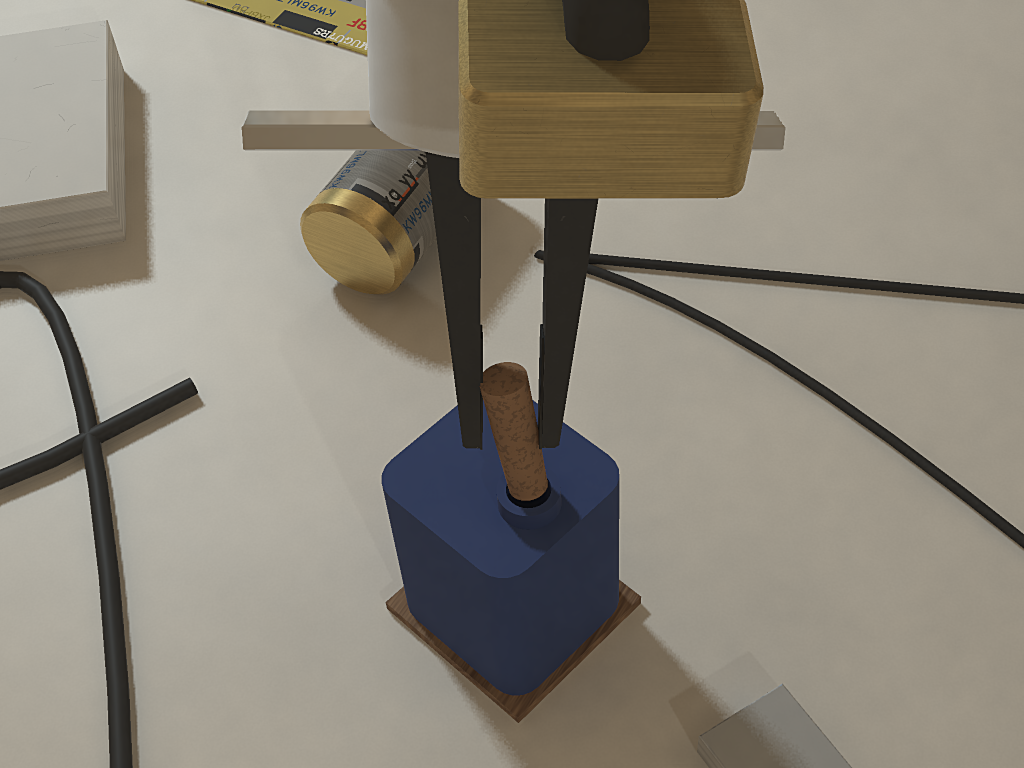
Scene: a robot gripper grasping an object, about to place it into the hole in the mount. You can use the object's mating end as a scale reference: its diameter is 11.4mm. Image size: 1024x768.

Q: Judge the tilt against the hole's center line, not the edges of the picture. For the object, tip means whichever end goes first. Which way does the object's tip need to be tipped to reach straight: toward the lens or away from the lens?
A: Away from the lens, by 9°.

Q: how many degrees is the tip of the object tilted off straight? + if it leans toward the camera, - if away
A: +9°

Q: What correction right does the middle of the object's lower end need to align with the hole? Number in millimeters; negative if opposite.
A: 0

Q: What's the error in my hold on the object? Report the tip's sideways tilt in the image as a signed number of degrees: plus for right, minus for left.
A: 6°

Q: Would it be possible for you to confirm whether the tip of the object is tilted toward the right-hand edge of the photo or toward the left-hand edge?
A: It is tilted toward the right-hand edge.

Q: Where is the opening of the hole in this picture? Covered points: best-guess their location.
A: (528, 489)

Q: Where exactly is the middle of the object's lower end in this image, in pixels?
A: (528, 486)

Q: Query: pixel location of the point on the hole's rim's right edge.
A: (551, 487)

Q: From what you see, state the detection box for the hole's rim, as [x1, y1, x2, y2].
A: [505, 470, 551, 508]

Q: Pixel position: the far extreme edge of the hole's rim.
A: (527, 470)

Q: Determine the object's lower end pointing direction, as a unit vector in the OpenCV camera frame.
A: [0.16, 0.72, 0.67]

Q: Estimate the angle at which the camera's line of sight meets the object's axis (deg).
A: 44°

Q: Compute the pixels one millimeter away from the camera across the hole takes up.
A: 3.2

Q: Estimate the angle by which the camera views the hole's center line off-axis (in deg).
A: 35°

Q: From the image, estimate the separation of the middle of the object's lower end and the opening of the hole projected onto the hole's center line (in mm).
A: 1 mm

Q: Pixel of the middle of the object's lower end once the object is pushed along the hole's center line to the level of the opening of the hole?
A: (528, 488)

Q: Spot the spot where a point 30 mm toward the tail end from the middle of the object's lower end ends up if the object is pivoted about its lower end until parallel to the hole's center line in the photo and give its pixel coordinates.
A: (522, 415)
